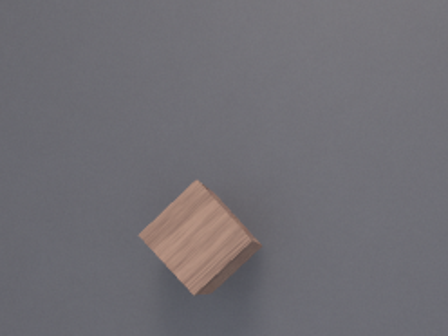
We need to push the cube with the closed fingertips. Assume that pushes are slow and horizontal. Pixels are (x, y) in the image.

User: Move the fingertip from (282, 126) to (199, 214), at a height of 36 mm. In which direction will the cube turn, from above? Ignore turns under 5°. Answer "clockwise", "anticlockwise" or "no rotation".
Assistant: anticlockwise
